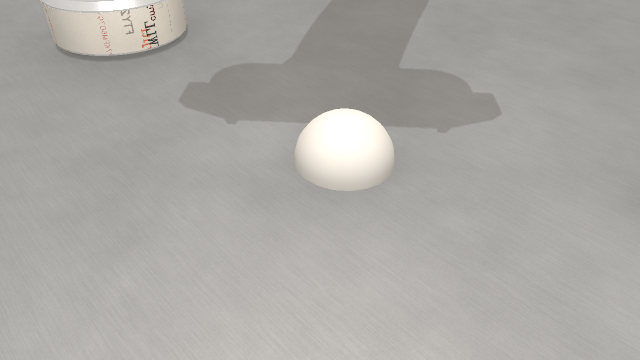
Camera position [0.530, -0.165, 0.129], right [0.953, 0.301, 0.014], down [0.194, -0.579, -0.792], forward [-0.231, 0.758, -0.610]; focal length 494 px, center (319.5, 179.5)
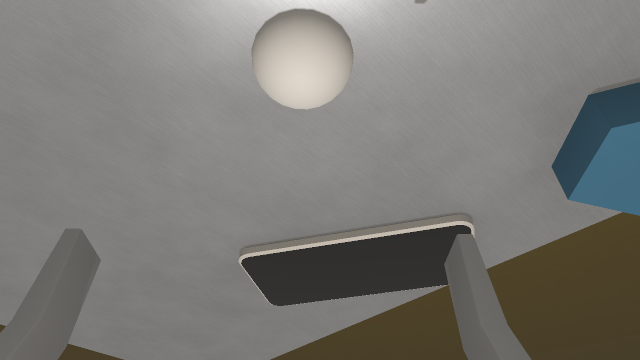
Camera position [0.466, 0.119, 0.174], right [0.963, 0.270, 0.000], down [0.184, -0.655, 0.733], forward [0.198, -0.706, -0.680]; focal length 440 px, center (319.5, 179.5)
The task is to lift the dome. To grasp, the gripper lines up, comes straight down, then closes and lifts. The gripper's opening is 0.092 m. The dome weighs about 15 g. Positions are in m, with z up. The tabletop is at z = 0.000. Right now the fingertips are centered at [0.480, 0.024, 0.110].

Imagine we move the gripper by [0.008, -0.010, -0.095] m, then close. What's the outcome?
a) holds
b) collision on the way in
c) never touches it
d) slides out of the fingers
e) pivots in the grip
d

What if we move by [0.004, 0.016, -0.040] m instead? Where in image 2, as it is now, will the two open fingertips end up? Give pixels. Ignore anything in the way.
[150, 104] and [463, 110]

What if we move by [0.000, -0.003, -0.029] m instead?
[126, 173] and [426, 177]
